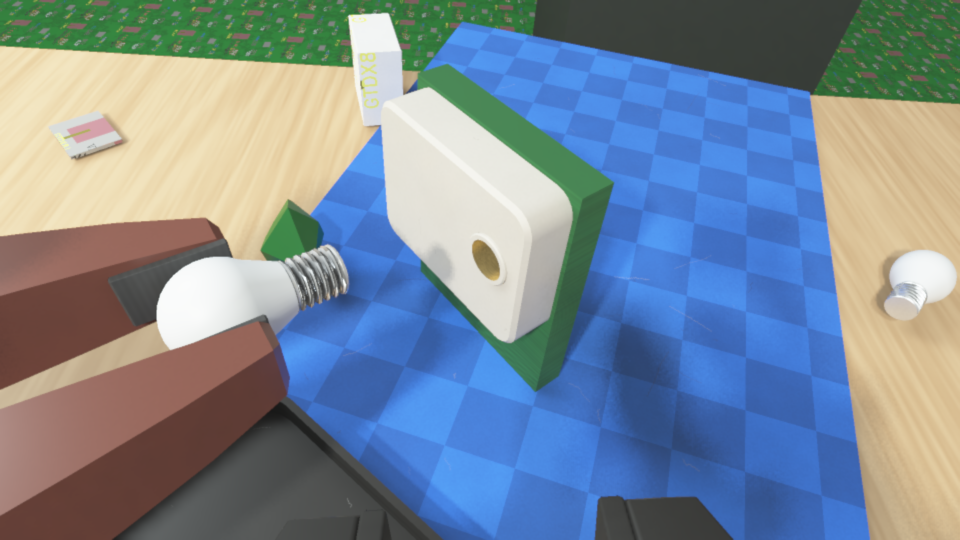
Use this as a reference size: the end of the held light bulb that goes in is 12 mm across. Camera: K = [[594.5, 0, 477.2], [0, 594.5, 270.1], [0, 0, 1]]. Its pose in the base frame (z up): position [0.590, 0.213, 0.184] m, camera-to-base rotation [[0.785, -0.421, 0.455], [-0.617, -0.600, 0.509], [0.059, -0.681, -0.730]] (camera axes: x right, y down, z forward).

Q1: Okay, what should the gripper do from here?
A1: Tilt the held light bulb's rear end 4.0° toward the bottom of the picture and 3.4° to the far side, pivoting on its leading end. Shift the held light bulb 14.6 mm toward the bottom of the picture and 14.2 mm to the far side. Then slide it straight in.
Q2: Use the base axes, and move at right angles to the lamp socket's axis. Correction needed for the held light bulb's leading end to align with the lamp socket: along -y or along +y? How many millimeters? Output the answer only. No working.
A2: -y, 2.6 mm
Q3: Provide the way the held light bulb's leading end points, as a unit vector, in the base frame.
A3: [1.00, -0.02, -0.09]
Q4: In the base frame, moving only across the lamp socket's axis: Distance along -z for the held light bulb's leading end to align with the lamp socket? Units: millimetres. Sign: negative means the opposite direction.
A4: +20.3
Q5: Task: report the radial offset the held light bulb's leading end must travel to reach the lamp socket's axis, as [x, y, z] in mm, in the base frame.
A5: [0.0, -2.6, -20.3]
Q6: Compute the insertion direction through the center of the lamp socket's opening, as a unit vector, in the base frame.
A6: [1.00, 0.00, 0.00]
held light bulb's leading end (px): (337, 268)
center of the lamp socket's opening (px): (485, 260)
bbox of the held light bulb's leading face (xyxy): [325, 244, 349, 292]
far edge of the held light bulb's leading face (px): (330, 273)
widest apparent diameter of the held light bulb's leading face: 52 px
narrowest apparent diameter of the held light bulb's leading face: 17 px
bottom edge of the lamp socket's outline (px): (495, 280)
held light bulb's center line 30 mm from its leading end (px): (199, 320)
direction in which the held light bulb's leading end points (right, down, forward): [0.79, -0.35, 0.51]
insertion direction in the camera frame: [0.78, -0.42, 0.46]
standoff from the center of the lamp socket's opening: 42.2 mm
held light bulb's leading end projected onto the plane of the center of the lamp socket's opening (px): (484, 199)
